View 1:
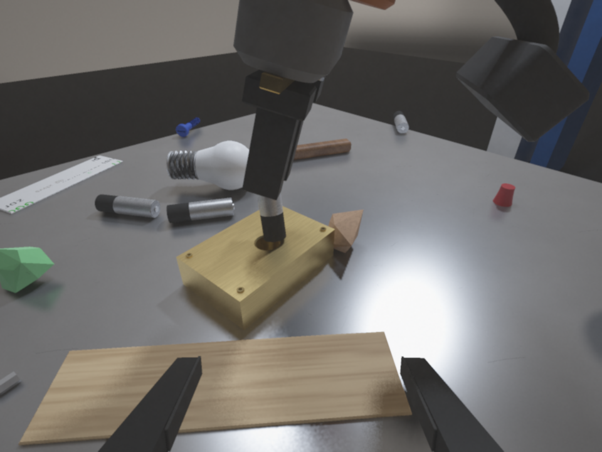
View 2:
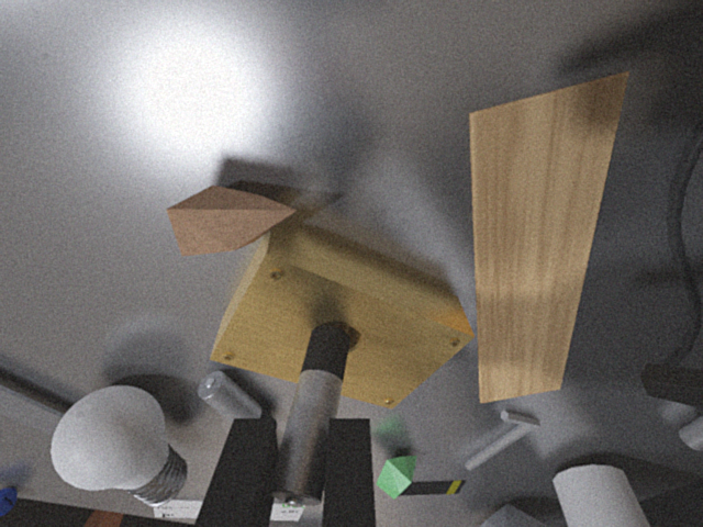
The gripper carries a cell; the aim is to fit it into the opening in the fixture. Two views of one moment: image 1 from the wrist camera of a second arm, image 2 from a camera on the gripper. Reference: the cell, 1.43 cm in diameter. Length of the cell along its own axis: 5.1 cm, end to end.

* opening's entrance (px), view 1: (267, 242)
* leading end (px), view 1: (275, 237)
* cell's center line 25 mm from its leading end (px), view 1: (269, 199)
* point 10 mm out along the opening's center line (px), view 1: (266, 229)
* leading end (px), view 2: (330, 336)
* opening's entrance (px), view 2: (339, 340)
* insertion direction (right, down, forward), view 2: [-0.05, -0.62, 0.79]
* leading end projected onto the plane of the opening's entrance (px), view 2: (330, 332)
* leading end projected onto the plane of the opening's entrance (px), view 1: (275, 240)

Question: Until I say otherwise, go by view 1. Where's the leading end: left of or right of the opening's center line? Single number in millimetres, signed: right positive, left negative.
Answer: 5.1

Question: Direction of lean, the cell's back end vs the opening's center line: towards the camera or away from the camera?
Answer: away

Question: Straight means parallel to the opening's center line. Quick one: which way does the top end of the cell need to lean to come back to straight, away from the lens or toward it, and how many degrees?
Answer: Toward the lens, 14°

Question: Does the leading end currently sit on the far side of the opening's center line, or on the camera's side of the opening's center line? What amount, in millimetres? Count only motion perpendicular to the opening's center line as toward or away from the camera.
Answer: far side, 1.9 mm

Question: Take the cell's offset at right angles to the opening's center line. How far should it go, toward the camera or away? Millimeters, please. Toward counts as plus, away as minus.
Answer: +1.9 mm
